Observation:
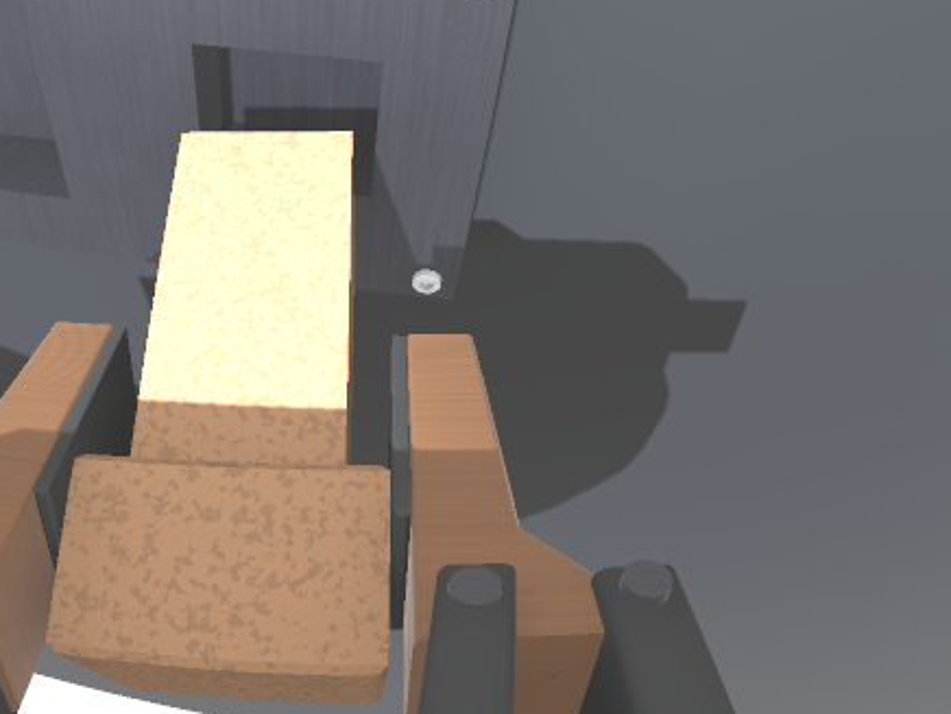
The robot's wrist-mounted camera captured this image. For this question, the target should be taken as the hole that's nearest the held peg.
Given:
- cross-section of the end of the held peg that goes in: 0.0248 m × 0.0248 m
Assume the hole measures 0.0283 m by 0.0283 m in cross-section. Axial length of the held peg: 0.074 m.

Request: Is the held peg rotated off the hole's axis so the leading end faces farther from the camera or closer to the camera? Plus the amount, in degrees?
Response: closer, 5°
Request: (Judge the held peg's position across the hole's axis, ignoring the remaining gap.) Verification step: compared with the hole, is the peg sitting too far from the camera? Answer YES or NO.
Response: YES
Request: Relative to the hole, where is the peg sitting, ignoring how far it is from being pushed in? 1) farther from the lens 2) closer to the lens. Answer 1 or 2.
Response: 1
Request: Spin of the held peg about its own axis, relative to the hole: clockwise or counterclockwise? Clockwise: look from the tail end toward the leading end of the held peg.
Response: counterclockwise
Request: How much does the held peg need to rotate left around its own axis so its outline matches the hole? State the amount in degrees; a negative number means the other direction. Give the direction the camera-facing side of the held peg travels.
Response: -3
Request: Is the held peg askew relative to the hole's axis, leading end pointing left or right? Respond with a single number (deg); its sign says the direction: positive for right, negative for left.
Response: -7
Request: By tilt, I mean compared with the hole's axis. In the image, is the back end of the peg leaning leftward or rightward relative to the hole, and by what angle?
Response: Rightward, 7°
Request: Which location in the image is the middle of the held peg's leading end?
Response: (273, 185)
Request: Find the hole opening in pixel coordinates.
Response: (286, 124)
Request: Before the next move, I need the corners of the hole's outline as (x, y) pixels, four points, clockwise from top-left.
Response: (191, 43), (382, 62), (370, 197), (204, 178)
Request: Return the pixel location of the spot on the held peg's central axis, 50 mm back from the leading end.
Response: (248, 497)
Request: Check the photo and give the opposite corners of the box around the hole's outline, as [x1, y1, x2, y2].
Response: [191, 43, 382, 197]
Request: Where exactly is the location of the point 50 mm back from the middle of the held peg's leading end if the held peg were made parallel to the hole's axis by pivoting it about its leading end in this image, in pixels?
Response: (203, 478)
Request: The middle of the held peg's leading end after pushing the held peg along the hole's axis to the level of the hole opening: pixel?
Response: (281, 153)
